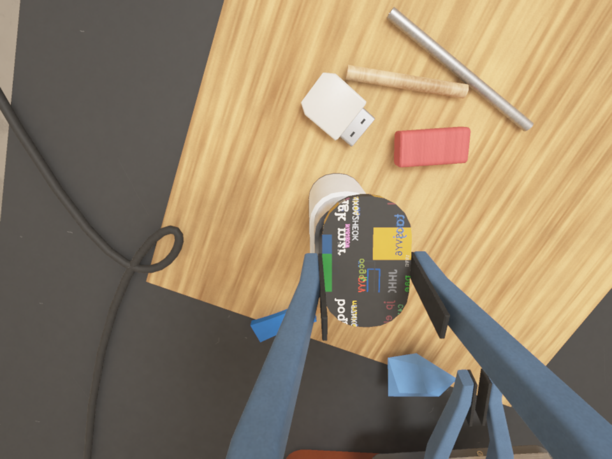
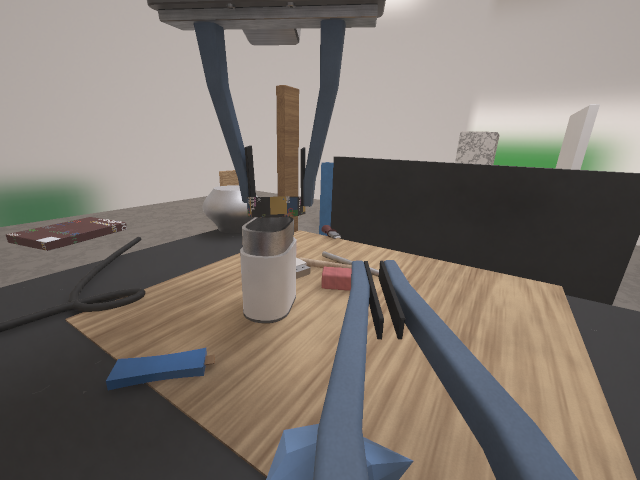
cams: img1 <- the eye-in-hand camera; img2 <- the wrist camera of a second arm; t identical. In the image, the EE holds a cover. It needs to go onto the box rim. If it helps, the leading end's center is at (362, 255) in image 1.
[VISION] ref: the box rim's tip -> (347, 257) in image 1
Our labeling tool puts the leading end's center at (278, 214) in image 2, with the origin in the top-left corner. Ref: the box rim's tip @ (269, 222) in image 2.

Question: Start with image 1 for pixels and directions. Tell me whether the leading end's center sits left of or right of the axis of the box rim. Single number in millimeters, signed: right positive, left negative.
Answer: 7
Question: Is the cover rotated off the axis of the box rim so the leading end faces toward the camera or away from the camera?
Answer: Away
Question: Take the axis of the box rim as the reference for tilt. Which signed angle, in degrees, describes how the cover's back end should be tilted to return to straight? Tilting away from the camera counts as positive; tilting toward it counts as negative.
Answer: +10.3°
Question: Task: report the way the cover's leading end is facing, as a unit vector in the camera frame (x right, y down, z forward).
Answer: [0.07, -0.18, 0.98]
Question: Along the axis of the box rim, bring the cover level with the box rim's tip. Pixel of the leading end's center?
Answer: (360, 250)
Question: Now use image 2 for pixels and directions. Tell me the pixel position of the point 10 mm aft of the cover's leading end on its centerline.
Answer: (278, 201)
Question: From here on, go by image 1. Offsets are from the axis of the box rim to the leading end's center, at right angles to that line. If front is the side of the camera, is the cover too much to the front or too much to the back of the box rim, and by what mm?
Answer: Too much to the front, 1 mm.
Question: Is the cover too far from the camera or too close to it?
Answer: Too close to the camera, by 1 mm.
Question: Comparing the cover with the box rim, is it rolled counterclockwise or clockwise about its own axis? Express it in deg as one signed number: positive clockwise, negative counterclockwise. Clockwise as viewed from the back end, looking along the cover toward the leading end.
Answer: 0.0
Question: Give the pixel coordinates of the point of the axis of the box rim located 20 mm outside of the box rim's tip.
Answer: (353, 276)
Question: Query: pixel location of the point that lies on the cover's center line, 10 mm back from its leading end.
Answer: (365, 261)
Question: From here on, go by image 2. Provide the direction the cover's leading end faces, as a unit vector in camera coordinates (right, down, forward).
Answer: [0.01, 0.99, 0.14]
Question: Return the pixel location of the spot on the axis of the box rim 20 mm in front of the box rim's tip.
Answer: (268, 196)
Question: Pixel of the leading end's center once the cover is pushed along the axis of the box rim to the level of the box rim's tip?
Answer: (278, 222)
